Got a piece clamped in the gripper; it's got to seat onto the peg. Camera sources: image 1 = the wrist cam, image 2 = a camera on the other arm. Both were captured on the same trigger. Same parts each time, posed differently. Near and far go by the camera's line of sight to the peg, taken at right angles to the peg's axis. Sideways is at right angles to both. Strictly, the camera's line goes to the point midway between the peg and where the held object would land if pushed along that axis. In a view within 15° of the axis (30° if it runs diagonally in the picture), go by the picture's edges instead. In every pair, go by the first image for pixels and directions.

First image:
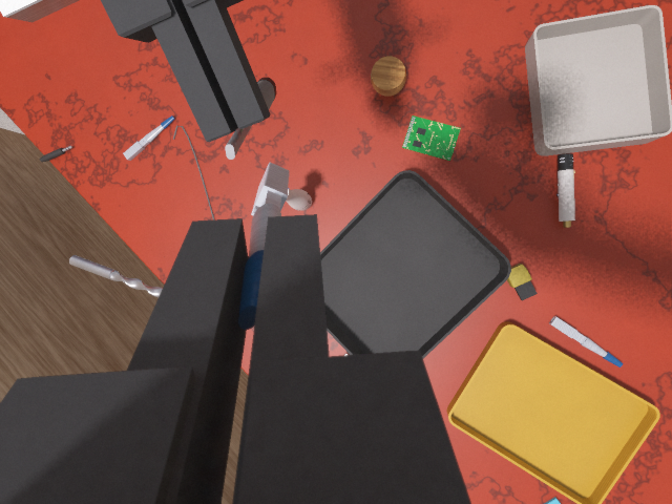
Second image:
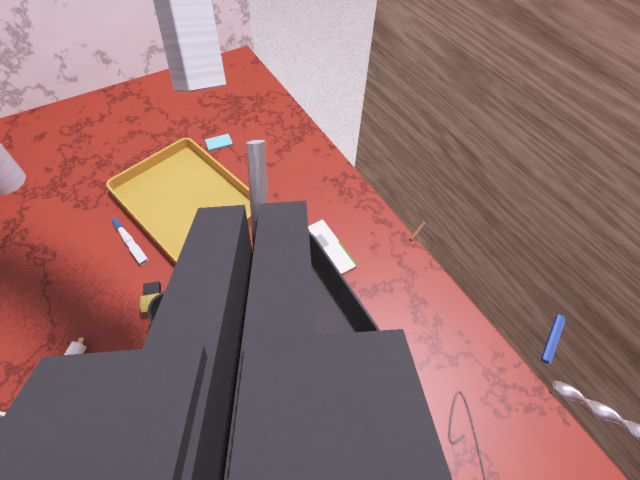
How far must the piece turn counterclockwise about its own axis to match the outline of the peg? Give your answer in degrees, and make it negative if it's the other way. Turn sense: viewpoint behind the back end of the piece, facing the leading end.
+28

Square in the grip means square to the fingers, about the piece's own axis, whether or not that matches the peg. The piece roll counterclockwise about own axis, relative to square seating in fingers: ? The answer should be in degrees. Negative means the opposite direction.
-28

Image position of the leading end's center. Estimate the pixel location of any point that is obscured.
(274, 179)

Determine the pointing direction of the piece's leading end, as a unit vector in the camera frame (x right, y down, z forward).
[-0.07, -0.45, 0.89]

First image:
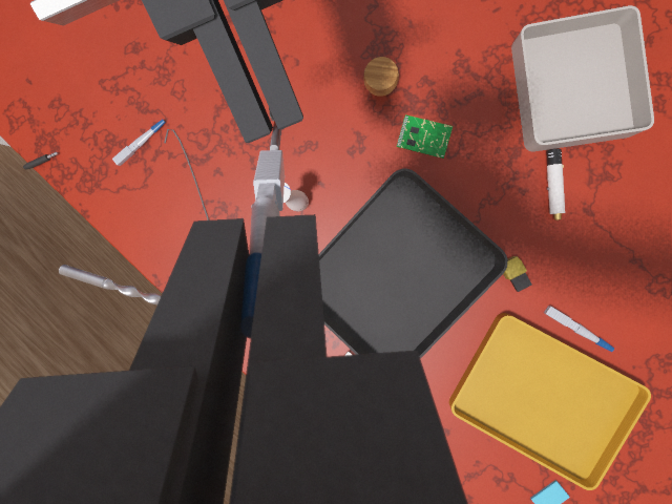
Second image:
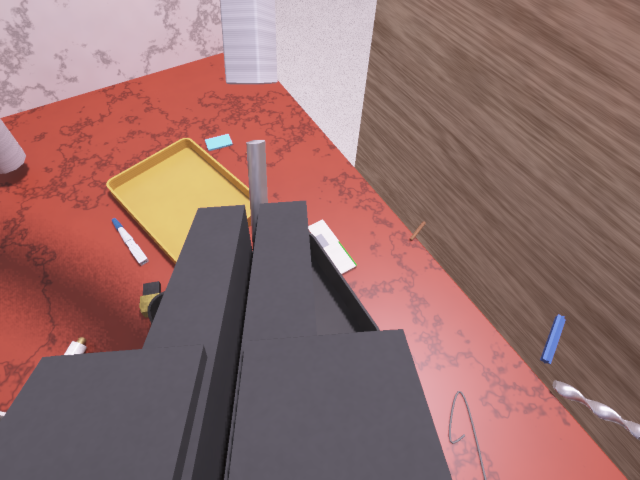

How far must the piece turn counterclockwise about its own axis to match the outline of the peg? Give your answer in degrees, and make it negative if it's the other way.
0

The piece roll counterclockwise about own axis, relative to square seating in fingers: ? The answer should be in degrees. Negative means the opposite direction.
0

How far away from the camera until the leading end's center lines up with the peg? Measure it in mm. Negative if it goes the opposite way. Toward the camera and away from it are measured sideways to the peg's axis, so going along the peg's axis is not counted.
0.0

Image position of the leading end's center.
(272, 164)

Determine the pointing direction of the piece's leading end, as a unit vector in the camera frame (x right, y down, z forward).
[-0.07, -0.53, 0.85]

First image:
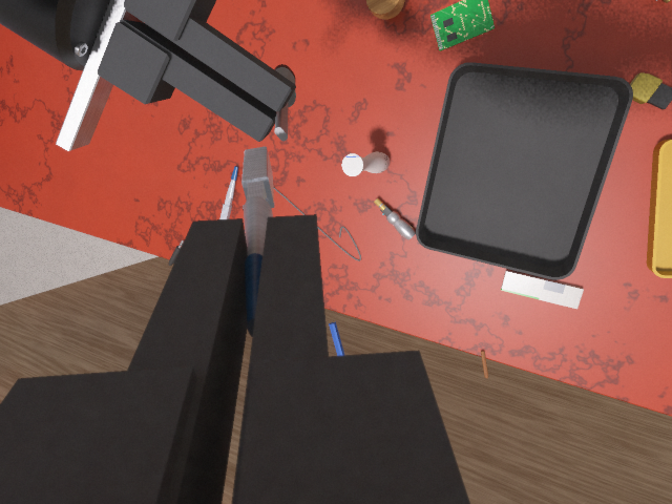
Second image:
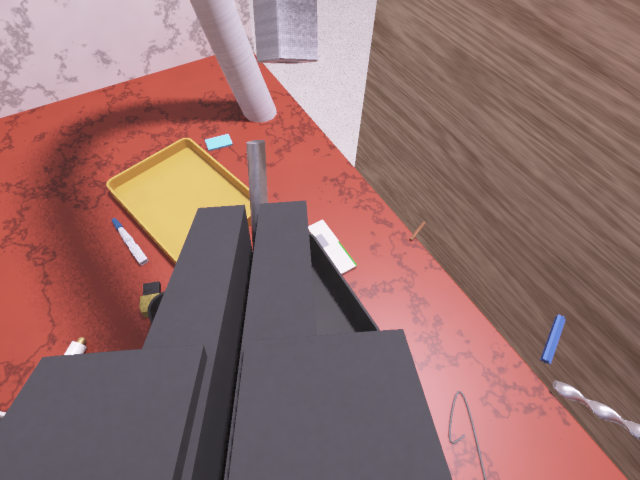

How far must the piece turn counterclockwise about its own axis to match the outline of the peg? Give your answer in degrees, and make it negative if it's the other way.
+30

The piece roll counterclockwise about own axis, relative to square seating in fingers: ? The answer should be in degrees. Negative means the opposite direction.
+6

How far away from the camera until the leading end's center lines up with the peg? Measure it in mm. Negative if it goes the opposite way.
-5.2

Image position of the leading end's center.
(258, 161)

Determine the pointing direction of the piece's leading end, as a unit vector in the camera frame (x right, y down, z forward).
[-0.14, -0.54, 0.83]

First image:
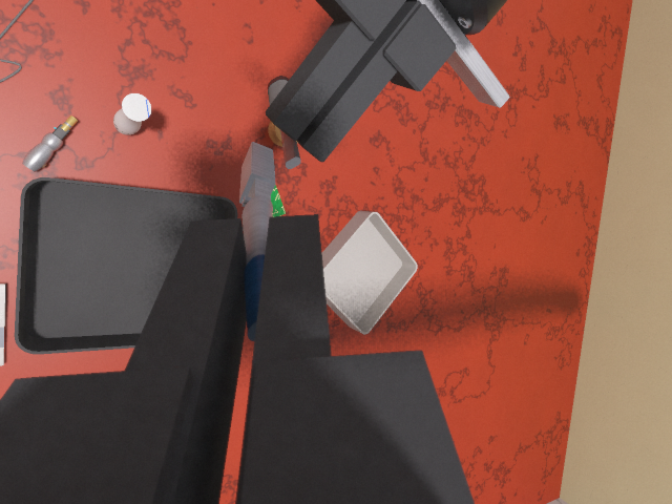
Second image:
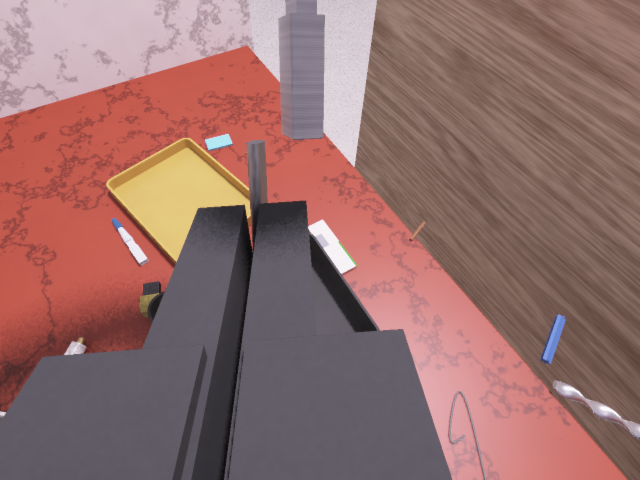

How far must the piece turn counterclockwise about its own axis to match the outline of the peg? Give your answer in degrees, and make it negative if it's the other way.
-36

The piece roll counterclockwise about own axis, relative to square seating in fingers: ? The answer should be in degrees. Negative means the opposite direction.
-28

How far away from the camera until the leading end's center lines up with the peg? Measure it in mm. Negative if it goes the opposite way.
+2.5

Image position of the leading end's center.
(257, 158)

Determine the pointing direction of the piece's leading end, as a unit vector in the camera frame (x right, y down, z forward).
[-0.15, -0.56, 0.82]

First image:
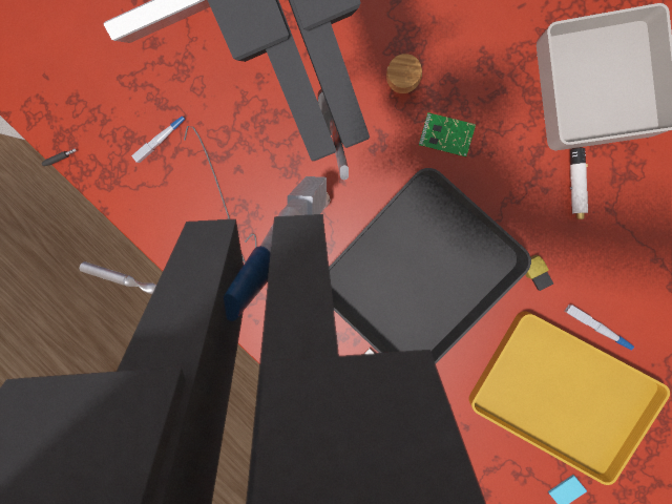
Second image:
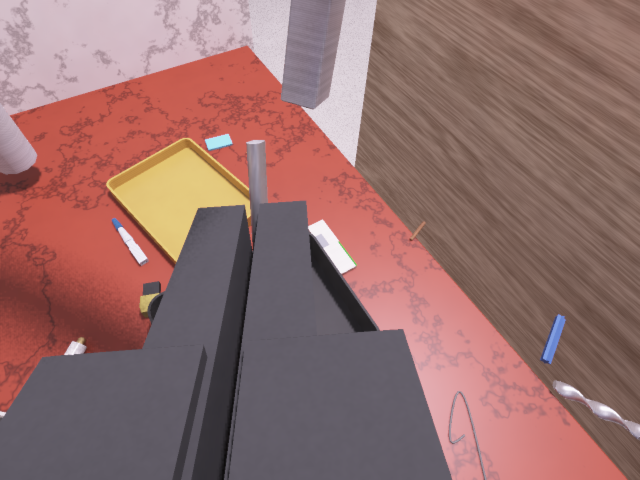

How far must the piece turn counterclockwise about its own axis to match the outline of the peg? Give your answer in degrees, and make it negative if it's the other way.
+2

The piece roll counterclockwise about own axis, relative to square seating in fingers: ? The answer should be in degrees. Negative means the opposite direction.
-3

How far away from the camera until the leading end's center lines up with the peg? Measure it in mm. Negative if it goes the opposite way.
-0.9

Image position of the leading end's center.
(315, 190)

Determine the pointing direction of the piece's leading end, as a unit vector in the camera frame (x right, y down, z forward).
[0.15, -0.38, 0.91]
